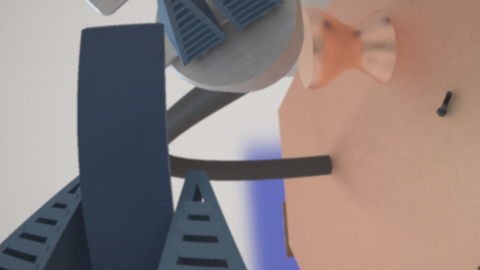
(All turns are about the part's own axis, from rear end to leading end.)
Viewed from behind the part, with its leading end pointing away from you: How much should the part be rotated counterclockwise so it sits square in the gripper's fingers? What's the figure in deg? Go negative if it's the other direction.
+18
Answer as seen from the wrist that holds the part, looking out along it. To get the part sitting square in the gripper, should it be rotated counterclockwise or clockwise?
Counterclockwise
